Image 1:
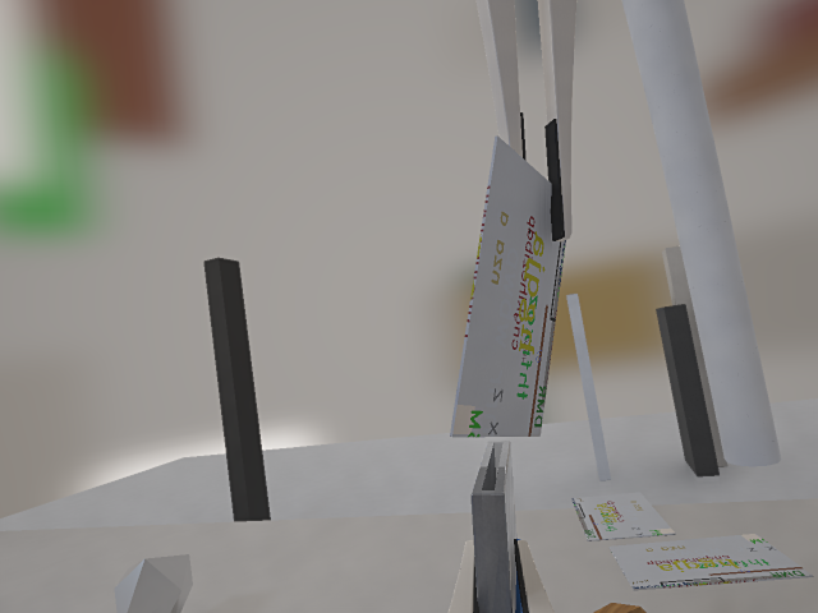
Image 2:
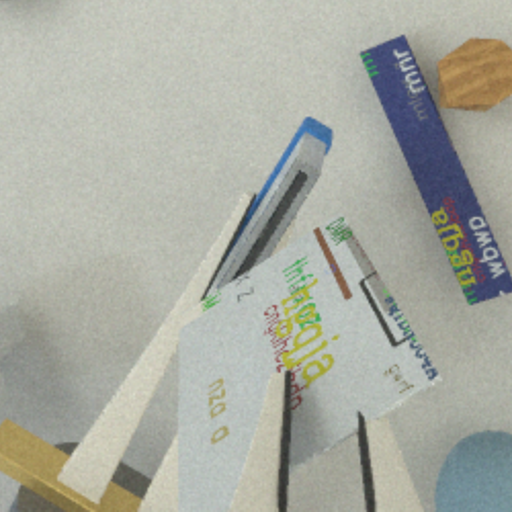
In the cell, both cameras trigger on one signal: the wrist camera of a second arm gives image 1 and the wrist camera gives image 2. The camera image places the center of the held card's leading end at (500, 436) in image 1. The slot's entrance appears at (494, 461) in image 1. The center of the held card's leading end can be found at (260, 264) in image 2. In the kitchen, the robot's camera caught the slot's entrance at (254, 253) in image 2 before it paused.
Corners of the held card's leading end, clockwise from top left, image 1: (452, 436), (536, 436), (538, 436), (455, 437)
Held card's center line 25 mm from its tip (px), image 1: (512, 356)
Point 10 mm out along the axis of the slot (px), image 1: (492, 429)
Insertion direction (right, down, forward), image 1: [0.06, 1.00, -0.06]
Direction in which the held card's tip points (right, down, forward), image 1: [-0.16, 0.98, -0.11]
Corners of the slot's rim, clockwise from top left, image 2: (299, 169), (309, 175), (211, 333), (202, 326)
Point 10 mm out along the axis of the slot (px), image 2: (250, 265)
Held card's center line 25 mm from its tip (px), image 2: (270, 304)
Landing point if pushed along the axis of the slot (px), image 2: (263, 255)
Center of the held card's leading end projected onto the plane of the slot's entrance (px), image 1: (502, 461)
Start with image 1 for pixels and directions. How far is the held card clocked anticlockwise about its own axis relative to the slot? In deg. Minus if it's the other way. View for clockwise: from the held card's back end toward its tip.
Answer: -27
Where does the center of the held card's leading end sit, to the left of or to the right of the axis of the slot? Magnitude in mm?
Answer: 3 mm right
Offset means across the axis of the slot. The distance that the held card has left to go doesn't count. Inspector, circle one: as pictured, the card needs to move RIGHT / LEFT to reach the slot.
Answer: Left
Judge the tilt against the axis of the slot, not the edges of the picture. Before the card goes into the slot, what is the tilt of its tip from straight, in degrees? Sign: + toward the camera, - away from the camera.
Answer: +5°
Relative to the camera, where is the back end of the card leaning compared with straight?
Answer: Away from the camera
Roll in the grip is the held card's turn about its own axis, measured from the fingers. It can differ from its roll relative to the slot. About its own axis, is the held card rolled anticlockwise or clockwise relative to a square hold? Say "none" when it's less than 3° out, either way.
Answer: Anticlockwise
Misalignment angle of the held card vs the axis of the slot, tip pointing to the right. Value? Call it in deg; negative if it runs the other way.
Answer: -12
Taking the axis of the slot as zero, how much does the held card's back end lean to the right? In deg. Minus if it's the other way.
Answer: +12
